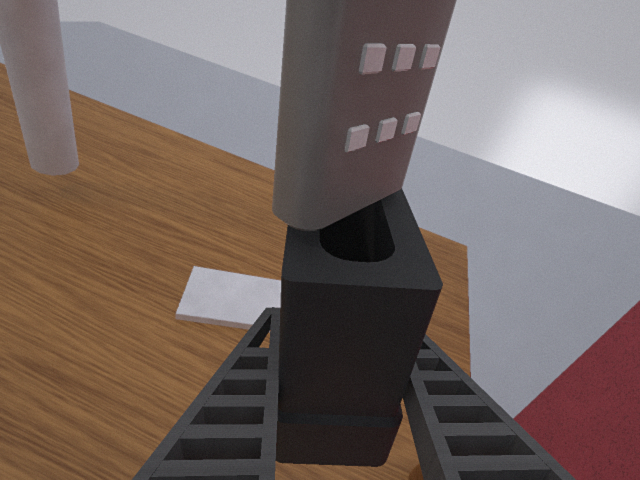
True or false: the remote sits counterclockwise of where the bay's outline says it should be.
False.

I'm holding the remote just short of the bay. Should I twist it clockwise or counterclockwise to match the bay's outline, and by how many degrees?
Counterclockwise, 41.8 degrees.

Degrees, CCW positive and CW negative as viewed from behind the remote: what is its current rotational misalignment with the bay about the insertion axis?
-41.8°

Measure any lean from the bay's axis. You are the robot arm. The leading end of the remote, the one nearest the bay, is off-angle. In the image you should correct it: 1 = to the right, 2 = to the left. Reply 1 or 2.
1

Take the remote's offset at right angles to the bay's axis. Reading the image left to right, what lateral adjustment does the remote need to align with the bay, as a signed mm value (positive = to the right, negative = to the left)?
+2.2 mm

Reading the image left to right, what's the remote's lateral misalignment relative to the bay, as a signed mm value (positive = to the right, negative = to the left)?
-2.2 mm

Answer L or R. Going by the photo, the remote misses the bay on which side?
L
